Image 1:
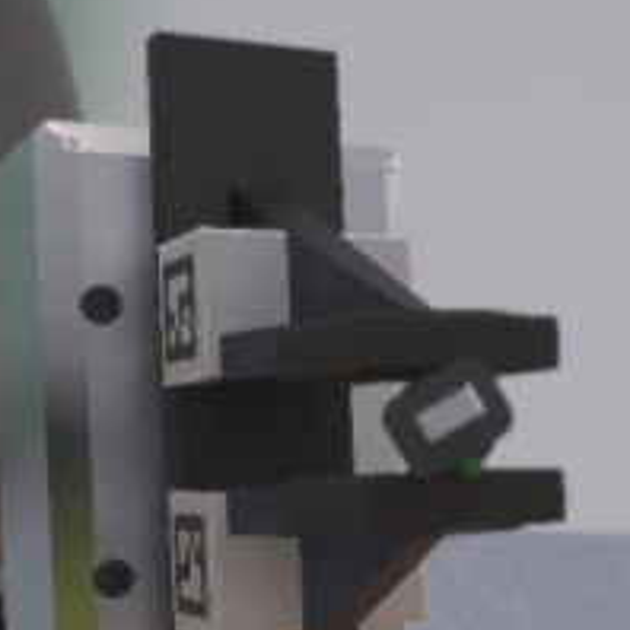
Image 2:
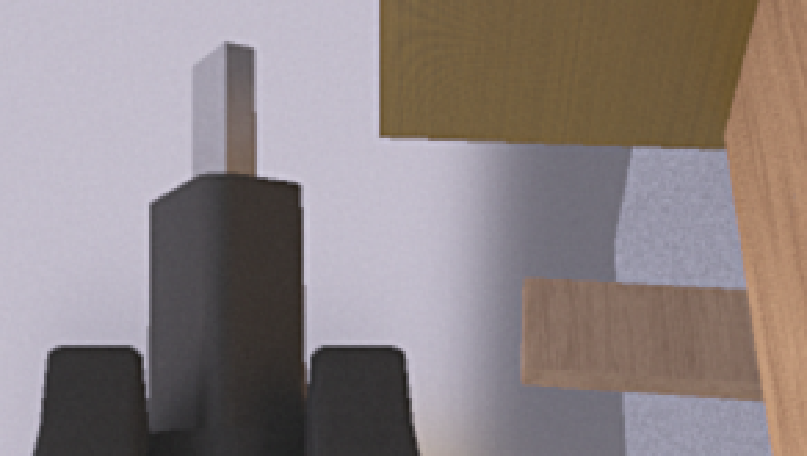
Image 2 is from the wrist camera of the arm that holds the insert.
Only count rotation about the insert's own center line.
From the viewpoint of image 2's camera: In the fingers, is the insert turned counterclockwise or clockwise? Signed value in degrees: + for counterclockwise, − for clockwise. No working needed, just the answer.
-28
